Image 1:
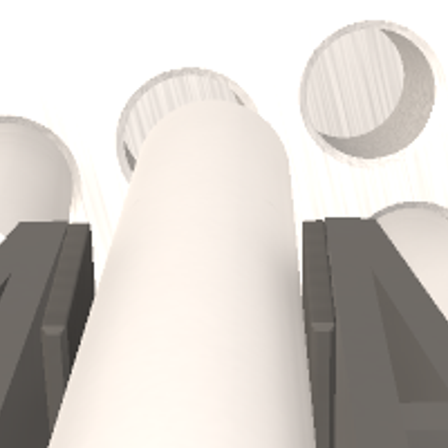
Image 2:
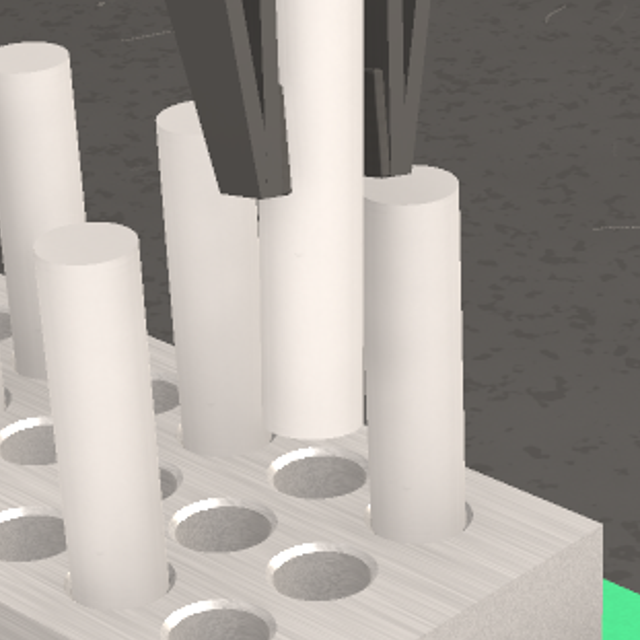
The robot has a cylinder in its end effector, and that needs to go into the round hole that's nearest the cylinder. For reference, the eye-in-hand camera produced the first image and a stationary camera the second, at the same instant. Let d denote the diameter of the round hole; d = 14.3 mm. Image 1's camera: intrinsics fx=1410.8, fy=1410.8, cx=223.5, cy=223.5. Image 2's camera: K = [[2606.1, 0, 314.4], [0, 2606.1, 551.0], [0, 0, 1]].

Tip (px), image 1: (213, 175)
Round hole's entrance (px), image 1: (190, 142)
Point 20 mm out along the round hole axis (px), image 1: (204, 173)
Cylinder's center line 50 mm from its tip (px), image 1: (188, 409)
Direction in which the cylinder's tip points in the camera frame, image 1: [0.02, -0.30, 0.95]
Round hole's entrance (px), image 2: (321, 571)
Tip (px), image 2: (312, 421)
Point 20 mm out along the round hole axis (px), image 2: (314, 448)
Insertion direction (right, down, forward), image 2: [0.05, 0.86, 0.51]
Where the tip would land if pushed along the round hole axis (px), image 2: (321, 573)
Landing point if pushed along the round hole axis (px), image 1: (194, 136)

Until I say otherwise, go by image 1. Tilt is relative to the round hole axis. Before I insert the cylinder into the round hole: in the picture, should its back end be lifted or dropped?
Lifted

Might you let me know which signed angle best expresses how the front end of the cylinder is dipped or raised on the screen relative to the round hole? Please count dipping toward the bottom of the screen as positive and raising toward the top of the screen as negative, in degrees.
-6°

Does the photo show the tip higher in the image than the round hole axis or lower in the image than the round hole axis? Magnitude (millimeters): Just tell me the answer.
Higher, 0.6 mm

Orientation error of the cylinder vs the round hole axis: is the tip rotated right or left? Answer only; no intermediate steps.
Right
